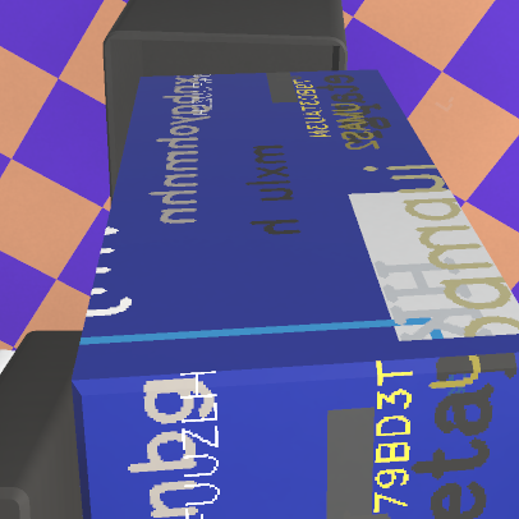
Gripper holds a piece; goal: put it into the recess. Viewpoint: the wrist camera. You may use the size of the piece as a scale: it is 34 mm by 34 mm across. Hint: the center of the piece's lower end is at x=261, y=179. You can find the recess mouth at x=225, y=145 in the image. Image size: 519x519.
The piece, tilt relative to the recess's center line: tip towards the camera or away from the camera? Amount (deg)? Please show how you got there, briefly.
If it were straight, the piece would be seen about 28° from end-on
It's seen about 24° from end-on
Its rear end leans 28 - 24 = 4° towards the camera, so its tip points away from the camera
So: 4° away

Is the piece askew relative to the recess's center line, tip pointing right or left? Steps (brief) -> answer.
Tip at x=261, y=179
50 mm back along its center line: x=291, y=391
If it were straight, that would be at x=236, y=423
The difference has a component of 48.5 px right
At about 10.21 px/mm, that's 48.5 / 10.21 = 4.8 mm
Its rear end leans asin(4.8 / 50) = 6° that way, so its tip points left
So: left

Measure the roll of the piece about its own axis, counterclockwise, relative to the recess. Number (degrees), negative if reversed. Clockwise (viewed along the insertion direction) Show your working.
Across its tip, its midline runs from x=151, y=184 to x=369, y=175
Matched to the recess, that would run from x=151, y=181 to x=369, y=178
So it's rolled about 2° counterclockwise
So: 2
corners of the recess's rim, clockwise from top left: x=110, y=39, x=339, y=45, x=330, y=243, x=119, y=237
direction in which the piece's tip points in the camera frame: [-0.10, -0.28, 0.95]
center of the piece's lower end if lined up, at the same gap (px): x=219, y=174
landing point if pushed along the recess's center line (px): x=264, y=151
